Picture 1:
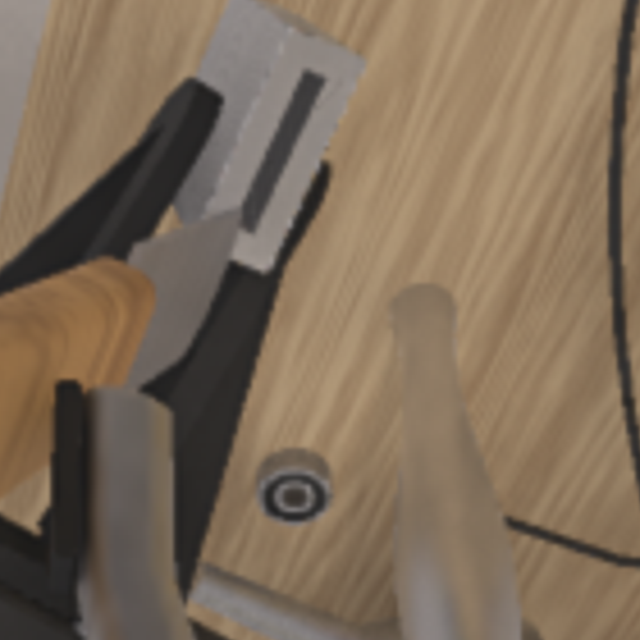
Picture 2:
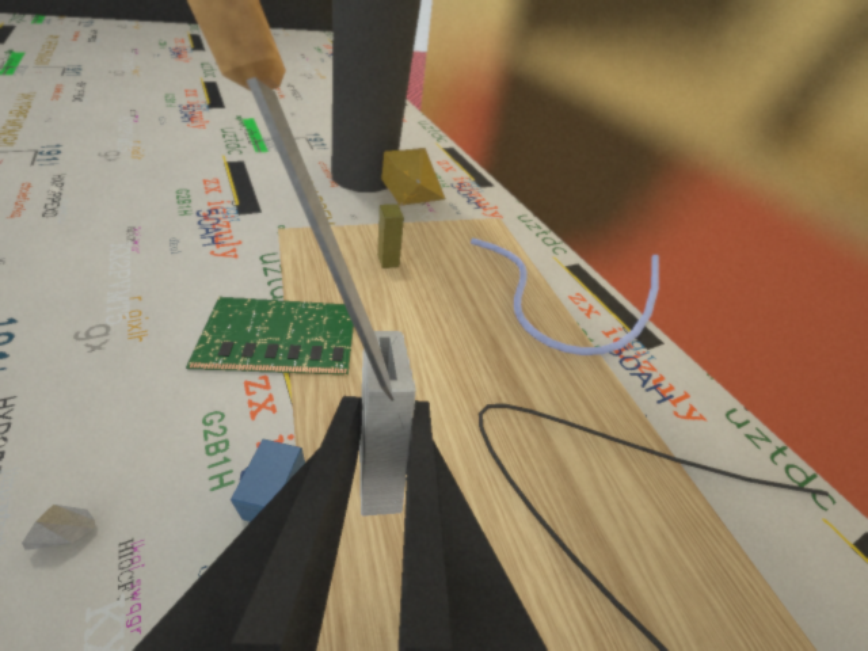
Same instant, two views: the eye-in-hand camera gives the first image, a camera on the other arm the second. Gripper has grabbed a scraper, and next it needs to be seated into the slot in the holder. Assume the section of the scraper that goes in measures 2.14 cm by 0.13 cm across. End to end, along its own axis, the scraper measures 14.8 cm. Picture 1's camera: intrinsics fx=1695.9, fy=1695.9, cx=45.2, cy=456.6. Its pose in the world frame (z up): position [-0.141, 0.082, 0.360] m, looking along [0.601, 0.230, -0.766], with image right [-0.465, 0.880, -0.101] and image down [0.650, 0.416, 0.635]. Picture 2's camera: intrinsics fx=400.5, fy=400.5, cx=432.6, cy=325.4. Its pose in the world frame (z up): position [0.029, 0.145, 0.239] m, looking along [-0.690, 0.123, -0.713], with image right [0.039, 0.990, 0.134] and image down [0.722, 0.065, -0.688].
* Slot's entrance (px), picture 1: (278, 153)
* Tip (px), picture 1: (219, 276)
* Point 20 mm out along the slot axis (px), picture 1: (309, 185)
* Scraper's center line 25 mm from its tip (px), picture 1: (181, 297)
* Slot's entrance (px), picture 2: (387, 356)
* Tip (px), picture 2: (390, 387)
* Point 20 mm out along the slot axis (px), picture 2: (392, 290)
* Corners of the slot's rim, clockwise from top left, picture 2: (378, 336), (390, 337), (397, 380), (384, 380)
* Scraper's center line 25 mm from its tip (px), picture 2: (351, 295)
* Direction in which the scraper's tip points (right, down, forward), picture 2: [0.27, 0.84, 0.47]
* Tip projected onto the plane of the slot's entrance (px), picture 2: (389, 396)
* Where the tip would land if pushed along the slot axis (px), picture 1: (216, 271)

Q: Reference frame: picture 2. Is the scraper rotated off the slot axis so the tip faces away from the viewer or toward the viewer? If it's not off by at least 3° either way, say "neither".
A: neither

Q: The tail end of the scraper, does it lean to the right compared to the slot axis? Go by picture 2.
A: No

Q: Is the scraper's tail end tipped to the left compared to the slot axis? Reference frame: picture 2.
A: Yes

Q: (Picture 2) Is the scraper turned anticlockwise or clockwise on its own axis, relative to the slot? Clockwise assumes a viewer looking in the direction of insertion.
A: Anticlockwise

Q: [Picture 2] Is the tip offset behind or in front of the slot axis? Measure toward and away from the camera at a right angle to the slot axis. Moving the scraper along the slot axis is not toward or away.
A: In front

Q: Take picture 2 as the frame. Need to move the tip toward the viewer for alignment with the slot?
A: No
